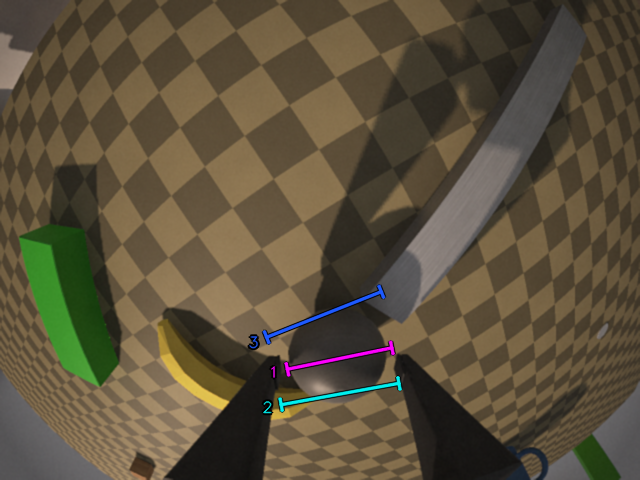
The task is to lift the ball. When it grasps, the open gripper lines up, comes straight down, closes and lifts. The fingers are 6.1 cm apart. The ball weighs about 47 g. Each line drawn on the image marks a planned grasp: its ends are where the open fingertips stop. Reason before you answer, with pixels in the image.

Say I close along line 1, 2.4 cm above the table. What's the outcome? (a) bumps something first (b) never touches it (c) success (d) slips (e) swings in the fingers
Open fingertips: [287, 369] and [391, 347]
Way in: clear.
The fingers overlap it by 2.9 cm from their tips.
Width at the pads: 5.2 cm
Once gripped, the pads press on it head-on.
Weight: about 47 g
Center of mass: [337, 355], 0.6 cm horizontally from the middle of where it's gripped
The pads can hold that.
Answer: c
